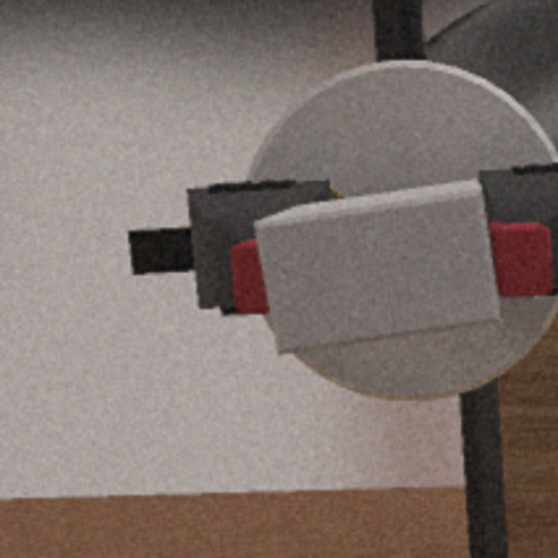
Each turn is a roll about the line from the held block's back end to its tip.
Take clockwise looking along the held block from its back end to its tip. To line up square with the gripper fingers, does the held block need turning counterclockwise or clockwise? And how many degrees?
Counterclockwise, 4.9°

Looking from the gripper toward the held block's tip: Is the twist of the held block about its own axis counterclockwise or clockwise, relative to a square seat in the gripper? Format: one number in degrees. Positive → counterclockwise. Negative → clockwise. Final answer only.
-4.9

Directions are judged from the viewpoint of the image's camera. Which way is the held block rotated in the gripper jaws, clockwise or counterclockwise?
Counterclockwise
